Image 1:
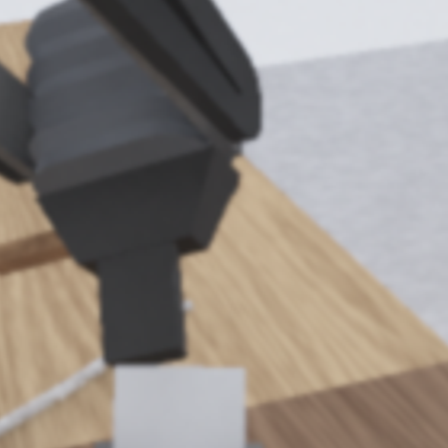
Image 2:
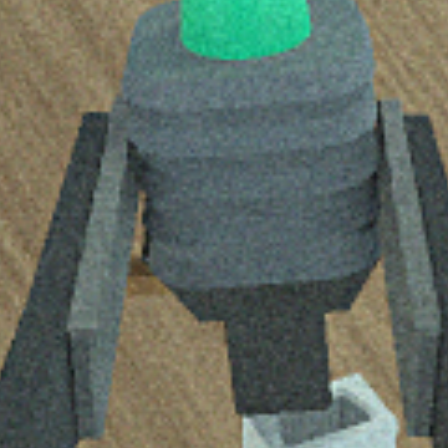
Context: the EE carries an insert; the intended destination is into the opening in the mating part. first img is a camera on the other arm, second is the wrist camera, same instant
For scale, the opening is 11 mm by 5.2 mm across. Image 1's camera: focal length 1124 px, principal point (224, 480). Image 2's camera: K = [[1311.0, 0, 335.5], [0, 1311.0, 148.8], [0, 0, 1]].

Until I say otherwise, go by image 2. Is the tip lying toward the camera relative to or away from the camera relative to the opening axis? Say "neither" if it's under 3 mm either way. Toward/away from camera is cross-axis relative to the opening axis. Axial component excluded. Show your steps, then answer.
Image 2: tip at (283, 399), opening at (319, 415)
Image 1: tip at (149, 360), opening at (179, 376)
Let g be the gap along the axis, d the offset away from image 2's camera, and s the offset to the right in image 2
s ≈ -4.1 mm
In image 2 it looks 1.6 mm out along the axis: 0.75 g + 0.66 d + 0.01 s = 1.6
In image 1 it looks 1.9 mm out along the axis: 0.97 g - 0.22 d + 0.12 s = 1.9
Solving: g = 2.4 mm, d = -0.3 mm
Answer: neither

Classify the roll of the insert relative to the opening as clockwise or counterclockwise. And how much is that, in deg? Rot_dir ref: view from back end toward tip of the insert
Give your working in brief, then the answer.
Across its tip, its midline runs from (239, 402) to (328, 395)
Matched to the opening, that would run from (243, 414) to (323, 383)
So it's rolled about 25° clockwise
Answer: clockwise, 25°
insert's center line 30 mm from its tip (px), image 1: (133, 135)
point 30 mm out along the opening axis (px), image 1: (181, 141)
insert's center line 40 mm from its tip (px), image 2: (251, 77)
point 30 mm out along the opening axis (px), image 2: (328, 188)
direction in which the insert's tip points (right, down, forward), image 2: [0.06, 0.87, 0.49]
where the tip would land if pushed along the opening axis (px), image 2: (283, 415)
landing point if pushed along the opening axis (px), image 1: (149, 380)
